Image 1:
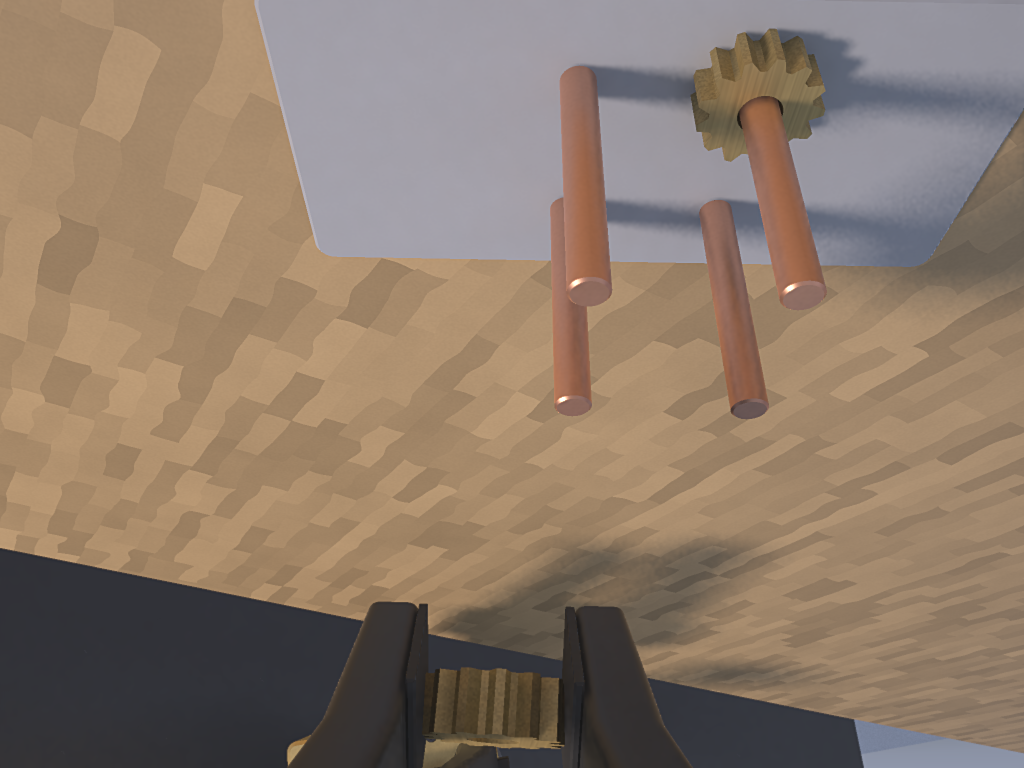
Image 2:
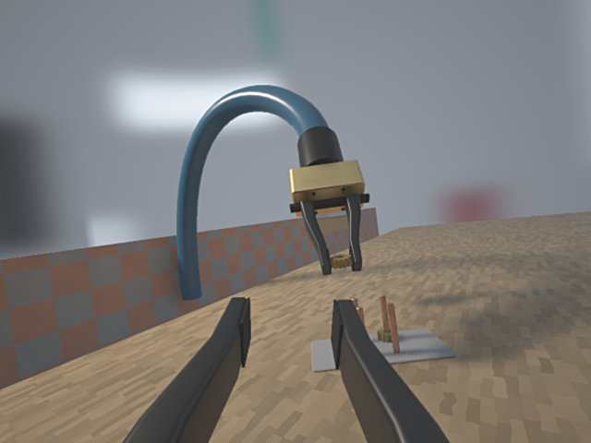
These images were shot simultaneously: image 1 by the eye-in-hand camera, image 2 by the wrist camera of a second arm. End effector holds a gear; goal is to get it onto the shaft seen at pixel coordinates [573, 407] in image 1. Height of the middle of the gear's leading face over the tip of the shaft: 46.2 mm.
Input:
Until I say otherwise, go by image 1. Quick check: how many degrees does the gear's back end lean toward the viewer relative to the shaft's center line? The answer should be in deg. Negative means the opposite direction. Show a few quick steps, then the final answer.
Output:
If it were straight, the gear would be seen about 76° from end-on
It's seen about 82° from end-on
Its back end leans 82 - 76 = 6° away from the viewer, so its leading end points toward the viewer
Answer: -6
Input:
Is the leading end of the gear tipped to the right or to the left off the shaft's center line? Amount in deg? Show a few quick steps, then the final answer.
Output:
Leading end at (496, 680)
10 mm back along its center line: (492, 750)
If it were straight, that would be at (495, 749)
The difference has a component of 3.8 px to the left
At about 6.73 px/mm, that's 3.8 / 6.73 = 0.6 mm
Its back end leans asin(0.6 / 10) = 3° that way, so its leading end points to the right
Answer: Right, 3 degrees
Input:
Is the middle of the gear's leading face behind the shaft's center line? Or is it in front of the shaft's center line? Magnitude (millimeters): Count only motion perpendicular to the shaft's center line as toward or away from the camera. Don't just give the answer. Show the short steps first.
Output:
Image 1: leading end at (496, 680), shaft at (573, 407)
Image 2: leading end at (341, 265), shaft at (359, 307)
Let g be the gap along the axis, d the offset away from image 1's camera, and s the offset to the right in image 1
s ≈ -13.0 mm
In image 1 it looks 41.7 mm out along the axis: 0.85 g + 0.53 d + 0.03 s = 41.7
In image 2 it looks 41.2 mm out along the axis: 0.95 g - 0.32 d + 0.06 s = 41.2
Solving: g = 46.1 mm, d = 5.5 mm
Answer: Behind, 5.5 mm
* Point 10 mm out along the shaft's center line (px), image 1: (574, 456)
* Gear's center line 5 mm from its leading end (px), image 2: (341, 260)
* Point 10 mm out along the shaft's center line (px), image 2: (358, 297)
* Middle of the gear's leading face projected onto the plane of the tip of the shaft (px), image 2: (347, 310)
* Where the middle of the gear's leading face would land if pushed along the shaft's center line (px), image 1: (501, 423)
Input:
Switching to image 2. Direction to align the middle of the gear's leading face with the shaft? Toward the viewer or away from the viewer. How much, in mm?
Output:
Away, 7.5 mm
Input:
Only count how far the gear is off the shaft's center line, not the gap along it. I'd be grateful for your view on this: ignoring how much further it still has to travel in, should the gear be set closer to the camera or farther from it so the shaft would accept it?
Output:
farther
